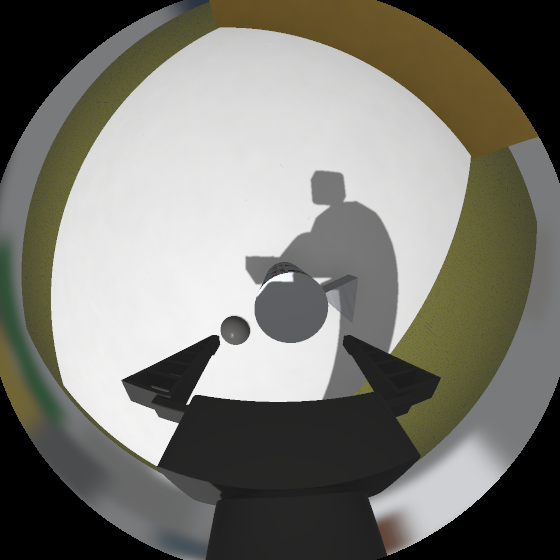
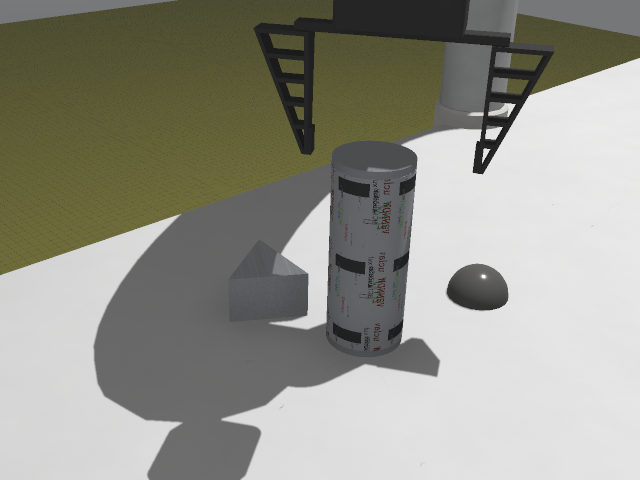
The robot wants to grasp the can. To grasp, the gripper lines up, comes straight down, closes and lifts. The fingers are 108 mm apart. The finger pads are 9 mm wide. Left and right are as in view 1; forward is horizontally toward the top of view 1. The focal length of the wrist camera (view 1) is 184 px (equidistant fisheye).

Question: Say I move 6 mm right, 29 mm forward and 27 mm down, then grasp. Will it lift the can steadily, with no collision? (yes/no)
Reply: yes

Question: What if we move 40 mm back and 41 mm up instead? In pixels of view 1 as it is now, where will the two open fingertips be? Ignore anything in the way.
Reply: [214, 405] and [350, 404]

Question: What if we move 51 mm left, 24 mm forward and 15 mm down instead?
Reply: [174, 306] and [285, 310]
